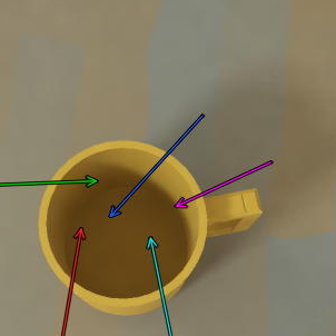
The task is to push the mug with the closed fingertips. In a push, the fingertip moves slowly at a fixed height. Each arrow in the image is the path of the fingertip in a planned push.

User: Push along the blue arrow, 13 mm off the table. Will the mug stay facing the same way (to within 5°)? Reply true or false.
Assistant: false
